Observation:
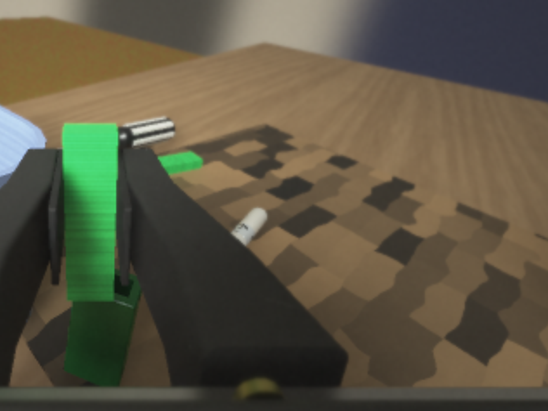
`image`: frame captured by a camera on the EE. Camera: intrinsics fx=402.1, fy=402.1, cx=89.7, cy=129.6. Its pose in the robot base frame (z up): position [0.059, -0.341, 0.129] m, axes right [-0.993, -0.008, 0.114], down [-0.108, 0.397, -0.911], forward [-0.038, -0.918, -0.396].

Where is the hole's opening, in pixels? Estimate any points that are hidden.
(110, 281)

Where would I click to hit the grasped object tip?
(90, 291)

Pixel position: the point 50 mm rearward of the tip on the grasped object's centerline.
(90, 128)

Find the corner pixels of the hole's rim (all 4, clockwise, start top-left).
(93, 266), (134, 280), (128, 297), (85, 282)

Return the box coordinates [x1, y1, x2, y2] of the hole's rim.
[85, 266, 134, 297]

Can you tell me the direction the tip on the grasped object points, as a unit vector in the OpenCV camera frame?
[0.00, 0.94, 0.35]

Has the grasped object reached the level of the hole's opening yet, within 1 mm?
No

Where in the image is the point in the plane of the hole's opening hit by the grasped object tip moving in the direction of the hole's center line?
(88, 301)

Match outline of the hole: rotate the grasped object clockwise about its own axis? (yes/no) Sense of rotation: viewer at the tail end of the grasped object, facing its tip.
Yes

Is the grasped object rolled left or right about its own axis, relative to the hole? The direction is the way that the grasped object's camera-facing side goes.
Right

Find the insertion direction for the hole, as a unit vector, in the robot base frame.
[0.00, 0.00, -1.00]

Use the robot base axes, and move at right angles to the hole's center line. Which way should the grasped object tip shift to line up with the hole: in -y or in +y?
-y

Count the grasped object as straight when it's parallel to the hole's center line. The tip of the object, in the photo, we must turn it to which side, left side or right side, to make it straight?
left

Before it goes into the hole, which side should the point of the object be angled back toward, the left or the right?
It should be angled back toward the left.

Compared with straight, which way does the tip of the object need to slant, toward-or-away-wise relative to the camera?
Away from the camera

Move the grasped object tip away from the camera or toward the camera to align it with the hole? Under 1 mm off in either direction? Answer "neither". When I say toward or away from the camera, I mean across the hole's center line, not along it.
Away

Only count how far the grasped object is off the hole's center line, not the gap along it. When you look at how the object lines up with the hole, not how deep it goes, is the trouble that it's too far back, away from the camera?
No

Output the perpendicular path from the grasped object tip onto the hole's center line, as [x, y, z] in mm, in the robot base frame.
[-6.6, -8.5, 0.0]

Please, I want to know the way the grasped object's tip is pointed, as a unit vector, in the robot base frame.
[-0.11, 0.05, -0.99]

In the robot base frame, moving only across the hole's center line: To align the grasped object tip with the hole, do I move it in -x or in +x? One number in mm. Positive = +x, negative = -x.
-7
